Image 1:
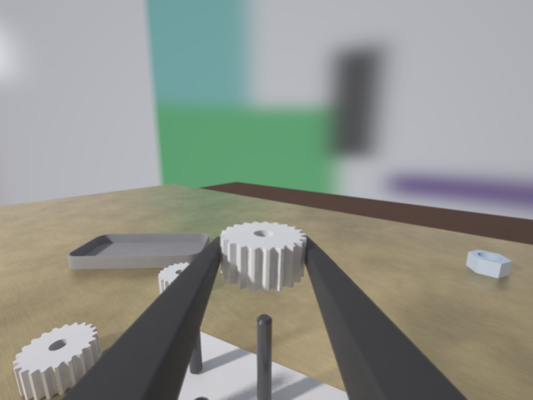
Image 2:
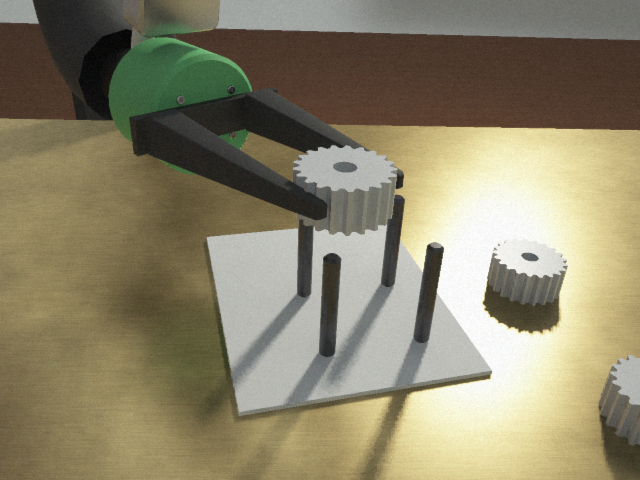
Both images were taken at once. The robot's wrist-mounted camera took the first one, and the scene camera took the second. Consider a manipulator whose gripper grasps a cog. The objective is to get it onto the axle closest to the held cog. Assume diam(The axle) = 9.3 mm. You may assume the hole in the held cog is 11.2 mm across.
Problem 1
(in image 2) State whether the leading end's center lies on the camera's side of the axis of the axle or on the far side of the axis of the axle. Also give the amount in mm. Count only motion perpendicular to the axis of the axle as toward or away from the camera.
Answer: Camera's side, 2 mm
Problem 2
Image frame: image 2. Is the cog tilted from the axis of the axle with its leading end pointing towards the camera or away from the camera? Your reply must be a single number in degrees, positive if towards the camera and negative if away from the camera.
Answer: -2
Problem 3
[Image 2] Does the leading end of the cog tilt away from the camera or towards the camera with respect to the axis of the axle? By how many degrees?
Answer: Away, 2°
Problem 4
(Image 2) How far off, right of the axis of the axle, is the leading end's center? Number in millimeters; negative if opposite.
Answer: 4
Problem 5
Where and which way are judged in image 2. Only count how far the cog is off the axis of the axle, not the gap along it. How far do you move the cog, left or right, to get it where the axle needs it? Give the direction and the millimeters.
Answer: 4 mm left
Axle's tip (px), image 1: [264, 317]
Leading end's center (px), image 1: [262, 269]
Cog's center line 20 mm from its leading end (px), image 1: [263, 236]
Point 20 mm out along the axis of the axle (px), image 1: [264, 286]
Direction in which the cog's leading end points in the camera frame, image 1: [-0.03, 0.98, 0.19]
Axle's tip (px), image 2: [332, 256]
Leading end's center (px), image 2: [342, 208]
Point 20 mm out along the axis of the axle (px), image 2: [334, 221]
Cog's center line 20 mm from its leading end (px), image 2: [344, 170]
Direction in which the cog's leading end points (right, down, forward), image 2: [-0.04, 0.84, 0.54]
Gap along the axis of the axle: 28 mm
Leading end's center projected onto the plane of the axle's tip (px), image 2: [339, 258]
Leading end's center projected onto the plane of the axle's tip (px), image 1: [262, 312]
